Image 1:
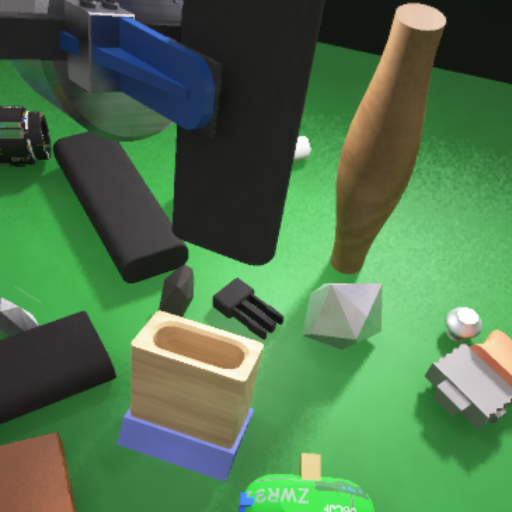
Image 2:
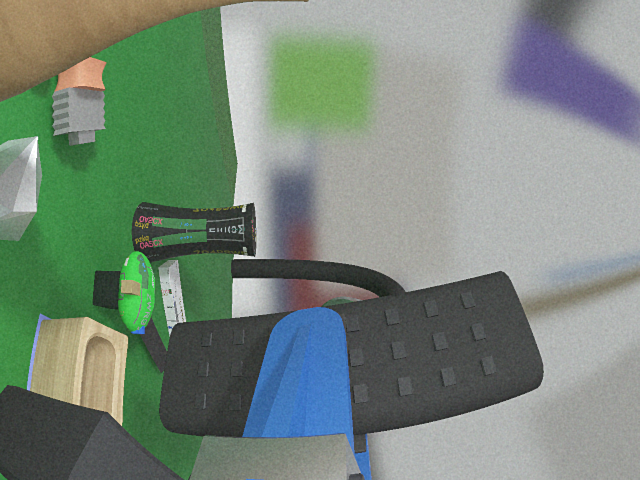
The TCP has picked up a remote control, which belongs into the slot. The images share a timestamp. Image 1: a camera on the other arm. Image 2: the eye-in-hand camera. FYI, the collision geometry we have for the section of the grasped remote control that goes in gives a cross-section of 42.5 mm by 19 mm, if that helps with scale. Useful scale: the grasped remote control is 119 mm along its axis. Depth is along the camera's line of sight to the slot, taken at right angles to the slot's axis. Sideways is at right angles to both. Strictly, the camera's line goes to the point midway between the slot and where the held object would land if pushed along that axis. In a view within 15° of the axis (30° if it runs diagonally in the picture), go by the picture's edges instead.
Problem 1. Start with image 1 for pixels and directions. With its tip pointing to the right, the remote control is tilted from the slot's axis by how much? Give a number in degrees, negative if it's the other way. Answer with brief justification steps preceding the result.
Tip at (223, 243)
50 mm back along its center line: (239, 105)
If it were straight, that would be at (241, 105)
The difference has a component of 2.0 px to the left
At about 3.01 px/mm, that's 2.0 / 3.01 = 0.7 mm
Its rear end leans asin(0.7 / 50) = 1° that way, so its tip points to the right
=> 1
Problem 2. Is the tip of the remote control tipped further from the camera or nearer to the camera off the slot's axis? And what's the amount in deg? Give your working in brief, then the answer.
If it were straight, the remote control would be seen about 63° from end-on
It's seen about 62° from end-on
Its rear end leans 63 - 62 = 1° nearer to the camera, so its tip points further from the camera
=> Further, 1 deg
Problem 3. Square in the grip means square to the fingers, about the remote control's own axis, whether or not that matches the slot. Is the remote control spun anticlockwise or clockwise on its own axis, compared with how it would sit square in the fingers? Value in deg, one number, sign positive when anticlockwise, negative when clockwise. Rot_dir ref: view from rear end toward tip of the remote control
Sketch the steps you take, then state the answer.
Across its tip, its midline runs from (178, 226) to (269, 260)
Square in the fingers, that would run from (193, 220) to (255, 268)
So it's rolled about 26° anticlockwise
=> 26
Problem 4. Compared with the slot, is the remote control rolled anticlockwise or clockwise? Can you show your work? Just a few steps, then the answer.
Across its tip, its midline runs from (178, 226) to (269, 260)
Matched to the slot, that would run from (175, 229) to (272, 257)
So it's rolled about 8° clockwise
=> Clockwise
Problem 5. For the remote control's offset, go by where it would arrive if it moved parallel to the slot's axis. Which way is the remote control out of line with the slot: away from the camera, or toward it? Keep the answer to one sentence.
It is out of line away from the camera.
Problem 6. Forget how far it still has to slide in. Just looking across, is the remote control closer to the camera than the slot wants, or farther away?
farther away
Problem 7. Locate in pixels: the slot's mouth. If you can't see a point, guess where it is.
(199, 344)
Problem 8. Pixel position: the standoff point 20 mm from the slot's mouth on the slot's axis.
(203, 307)
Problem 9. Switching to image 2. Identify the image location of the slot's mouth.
(100, 381)
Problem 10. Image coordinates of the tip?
(178, 377)
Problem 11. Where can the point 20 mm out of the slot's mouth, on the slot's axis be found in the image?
(128, 384)
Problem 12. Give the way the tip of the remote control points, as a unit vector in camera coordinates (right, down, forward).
[-0.98, 0.18, 0.12]
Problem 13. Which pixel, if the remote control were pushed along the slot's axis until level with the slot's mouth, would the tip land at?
(96, 372)
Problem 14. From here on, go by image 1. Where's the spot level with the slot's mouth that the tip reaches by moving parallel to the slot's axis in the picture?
(209, 343)
